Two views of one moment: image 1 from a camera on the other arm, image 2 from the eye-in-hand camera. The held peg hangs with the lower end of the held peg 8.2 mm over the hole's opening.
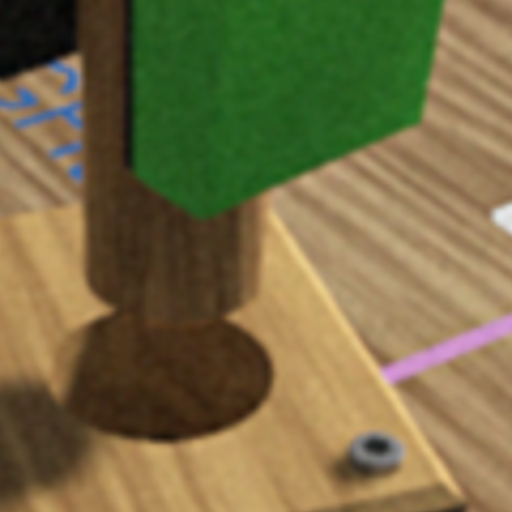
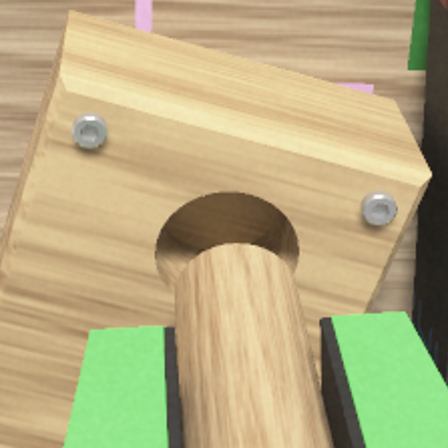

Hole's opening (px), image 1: (161, 371)
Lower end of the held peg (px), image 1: (174, 286)
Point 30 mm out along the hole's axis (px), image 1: (165, 49)
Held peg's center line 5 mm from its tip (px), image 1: (175, 234)
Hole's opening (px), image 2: (226, 254)
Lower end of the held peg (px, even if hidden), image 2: (234, 286)
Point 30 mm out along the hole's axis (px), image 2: (251, 428)
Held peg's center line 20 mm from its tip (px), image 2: (251, 407)
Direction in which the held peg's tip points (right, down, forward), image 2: [0.02, -0.34, 0.94]
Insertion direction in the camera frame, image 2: [0.02, -0.34, 0.94]
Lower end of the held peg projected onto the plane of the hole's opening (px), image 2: (228, 247)
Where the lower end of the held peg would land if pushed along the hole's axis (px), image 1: (173, 368)
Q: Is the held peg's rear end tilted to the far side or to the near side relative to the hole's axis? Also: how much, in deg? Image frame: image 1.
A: 0 deg
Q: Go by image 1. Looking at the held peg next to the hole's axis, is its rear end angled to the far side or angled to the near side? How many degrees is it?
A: 0 deg
